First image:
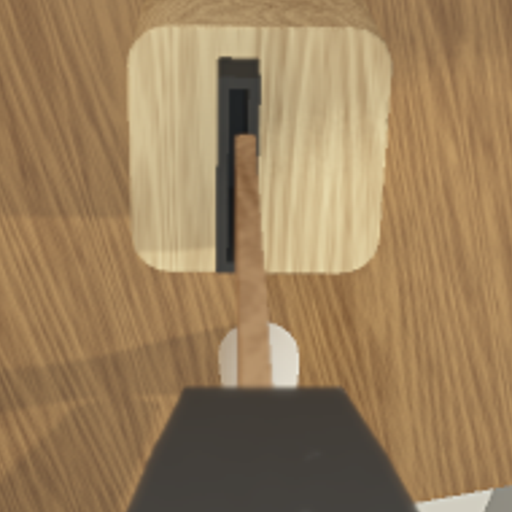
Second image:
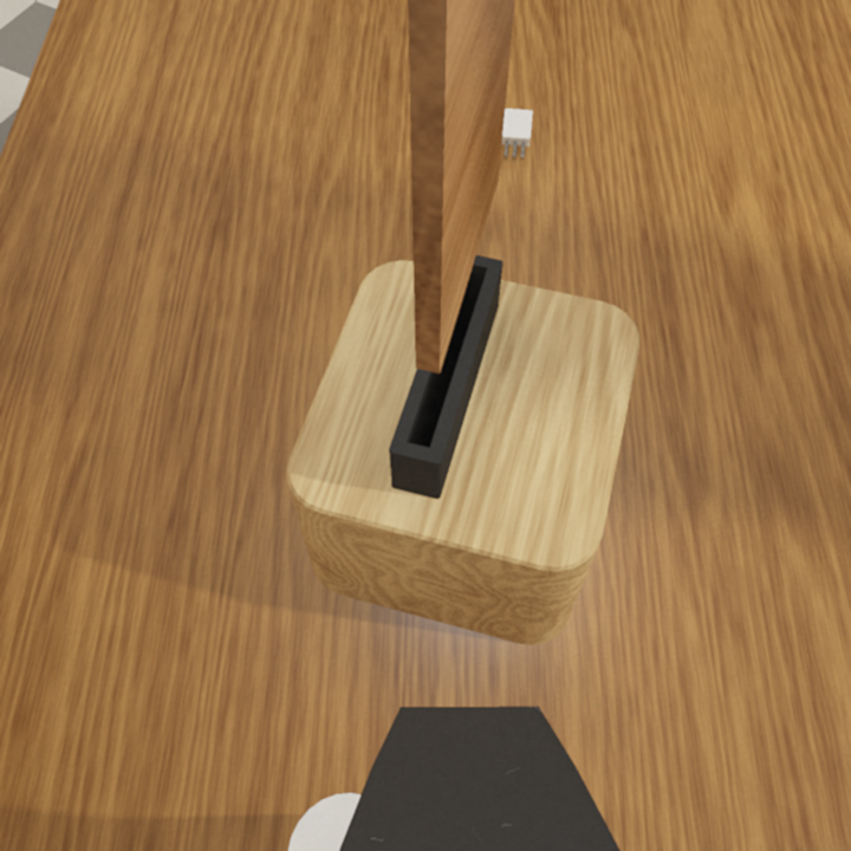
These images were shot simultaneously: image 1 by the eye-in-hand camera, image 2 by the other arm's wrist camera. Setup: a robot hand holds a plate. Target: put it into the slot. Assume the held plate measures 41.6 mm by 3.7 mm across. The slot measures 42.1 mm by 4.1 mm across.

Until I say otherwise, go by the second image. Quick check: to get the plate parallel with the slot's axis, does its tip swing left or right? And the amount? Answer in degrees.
0°

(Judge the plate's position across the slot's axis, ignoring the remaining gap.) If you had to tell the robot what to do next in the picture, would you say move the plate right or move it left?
I'd say move it left.

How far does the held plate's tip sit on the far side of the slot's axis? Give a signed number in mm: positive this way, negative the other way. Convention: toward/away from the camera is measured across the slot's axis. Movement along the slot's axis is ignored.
-1

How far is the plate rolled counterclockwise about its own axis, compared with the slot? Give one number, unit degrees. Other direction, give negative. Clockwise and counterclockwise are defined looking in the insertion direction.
1
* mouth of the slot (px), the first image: (237, 179)
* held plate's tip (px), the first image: (245, 232)
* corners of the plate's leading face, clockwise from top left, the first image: (235, 135), (255, 134), (254, 322), (236, 322)
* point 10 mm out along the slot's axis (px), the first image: (237, 199)
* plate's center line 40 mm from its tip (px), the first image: (250, 350)
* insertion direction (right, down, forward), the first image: [0.01, -0.36, 0.93]
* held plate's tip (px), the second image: (460, 268)
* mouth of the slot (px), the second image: (449, 349)
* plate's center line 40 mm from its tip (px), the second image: (470, 50)
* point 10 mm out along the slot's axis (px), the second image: (451, 315)
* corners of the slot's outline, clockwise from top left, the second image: (467, 263), (487, 267), (429, 448), (406, 442)
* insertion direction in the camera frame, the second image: [0.00, 0.52, 0.86]
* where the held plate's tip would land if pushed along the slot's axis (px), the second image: (456, 353)
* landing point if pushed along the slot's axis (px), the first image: (243, 181)

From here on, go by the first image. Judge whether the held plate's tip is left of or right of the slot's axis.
right
